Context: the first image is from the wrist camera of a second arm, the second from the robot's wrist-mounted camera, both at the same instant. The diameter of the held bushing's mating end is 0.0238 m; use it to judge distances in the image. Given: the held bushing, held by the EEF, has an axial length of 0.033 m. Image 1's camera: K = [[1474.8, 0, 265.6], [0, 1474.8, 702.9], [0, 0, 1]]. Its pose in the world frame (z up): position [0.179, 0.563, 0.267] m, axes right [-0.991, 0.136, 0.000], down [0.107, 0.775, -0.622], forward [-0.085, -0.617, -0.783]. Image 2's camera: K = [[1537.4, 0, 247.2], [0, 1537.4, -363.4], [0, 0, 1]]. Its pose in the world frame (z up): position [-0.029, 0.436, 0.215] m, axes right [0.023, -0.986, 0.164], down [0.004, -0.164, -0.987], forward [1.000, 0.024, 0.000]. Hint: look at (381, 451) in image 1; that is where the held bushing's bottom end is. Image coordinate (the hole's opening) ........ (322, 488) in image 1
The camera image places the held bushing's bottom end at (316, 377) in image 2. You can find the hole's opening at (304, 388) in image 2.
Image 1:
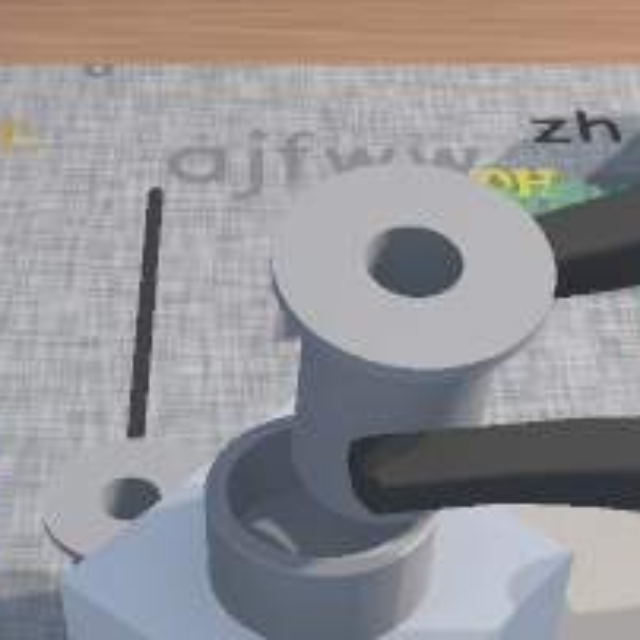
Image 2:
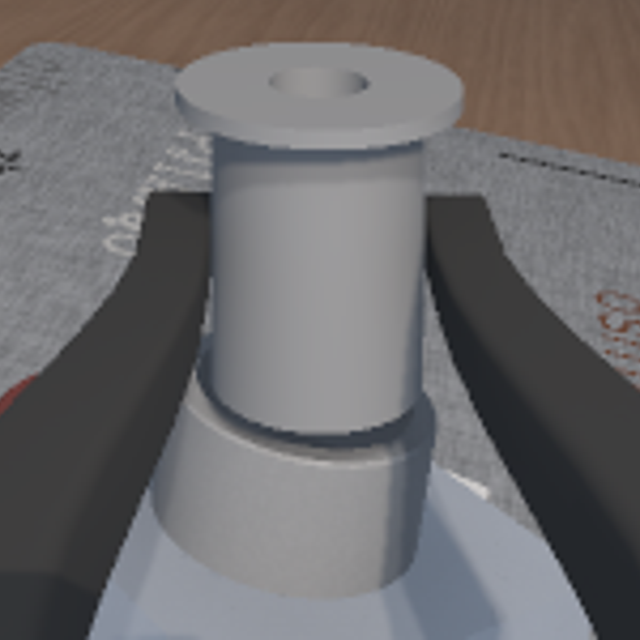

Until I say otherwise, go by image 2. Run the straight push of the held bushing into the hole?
No. Tilt the held bushing's upper end 9° right and 2° to the far side, pivoting on its lower end. Move the held bushing 1.2 mm left and 7.8 mm to the far side. Then push it straight in.
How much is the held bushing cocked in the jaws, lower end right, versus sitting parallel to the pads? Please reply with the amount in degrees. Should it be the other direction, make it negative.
0
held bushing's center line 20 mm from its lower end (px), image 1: (399, 344)
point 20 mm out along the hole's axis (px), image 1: (327, 369)
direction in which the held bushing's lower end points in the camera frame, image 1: [-0.04, 0.50, 0.87]
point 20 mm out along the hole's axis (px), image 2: (332, 220)
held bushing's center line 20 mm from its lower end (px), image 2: (317, 199)
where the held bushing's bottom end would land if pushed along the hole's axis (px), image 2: (308, 423)
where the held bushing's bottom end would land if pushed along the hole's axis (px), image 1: (379, 481)
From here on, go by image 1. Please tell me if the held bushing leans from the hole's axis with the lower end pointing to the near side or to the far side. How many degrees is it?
9° to the far side
